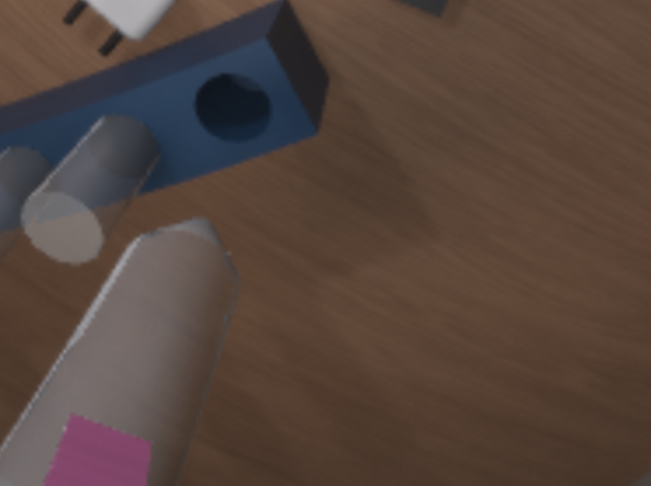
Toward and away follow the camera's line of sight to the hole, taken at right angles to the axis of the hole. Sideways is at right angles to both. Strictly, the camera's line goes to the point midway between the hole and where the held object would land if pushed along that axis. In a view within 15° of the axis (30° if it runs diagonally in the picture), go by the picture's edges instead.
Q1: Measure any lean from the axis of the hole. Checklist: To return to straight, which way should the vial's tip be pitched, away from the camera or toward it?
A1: The tip should be pitched 3° toward the camera.

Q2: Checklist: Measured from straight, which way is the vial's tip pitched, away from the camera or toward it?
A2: The tip is pitched 3° away from the camera.

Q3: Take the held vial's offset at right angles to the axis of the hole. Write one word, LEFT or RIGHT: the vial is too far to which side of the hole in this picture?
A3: RIGHT

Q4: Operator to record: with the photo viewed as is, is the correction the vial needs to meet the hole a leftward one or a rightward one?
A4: Leftward

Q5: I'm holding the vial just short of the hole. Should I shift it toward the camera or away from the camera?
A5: I should shift it away from the camera.
